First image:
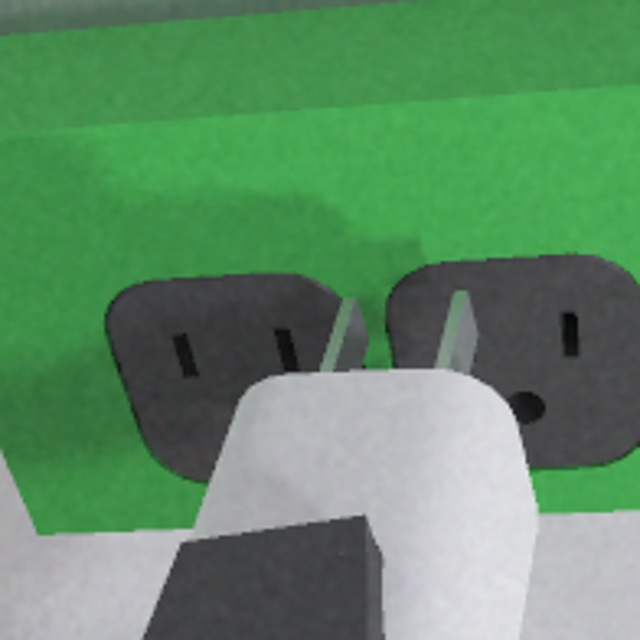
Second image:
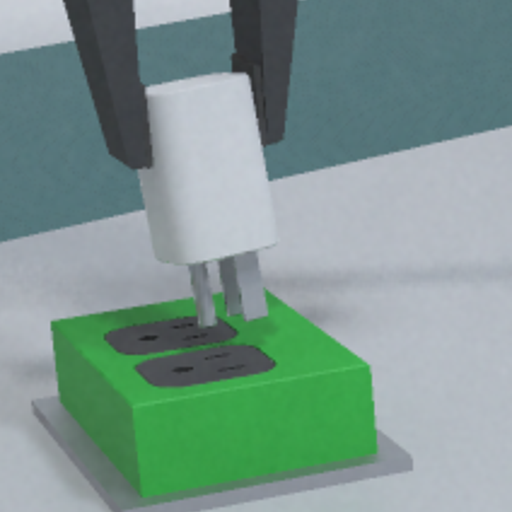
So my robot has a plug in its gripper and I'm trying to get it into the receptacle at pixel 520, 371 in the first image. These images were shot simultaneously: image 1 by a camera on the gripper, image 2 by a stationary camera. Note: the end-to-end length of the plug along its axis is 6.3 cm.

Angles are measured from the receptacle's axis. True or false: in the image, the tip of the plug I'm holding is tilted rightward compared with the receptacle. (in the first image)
True
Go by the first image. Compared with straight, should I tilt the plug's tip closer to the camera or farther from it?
Farther from the camera.
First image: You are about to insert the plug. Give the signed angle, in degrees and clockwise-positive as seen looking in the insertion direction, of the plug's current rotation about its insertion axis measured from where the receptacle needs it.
-5°
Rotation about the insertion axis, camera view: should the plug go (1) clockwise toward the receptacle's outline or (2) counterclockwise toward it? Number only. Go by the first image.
1
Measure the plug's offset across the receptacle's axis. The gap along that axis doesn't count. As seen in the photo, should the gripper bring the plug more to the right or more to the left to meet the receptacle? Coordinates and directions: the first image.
It should bring it more to the right.
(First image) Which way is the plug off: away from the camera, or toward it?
toward
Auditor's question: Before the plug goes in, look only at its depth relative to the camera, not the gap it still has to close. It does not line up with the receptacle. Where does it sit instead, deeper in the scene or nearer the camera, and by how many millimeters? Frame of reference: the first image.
Nearer the camera, 8.3 mm
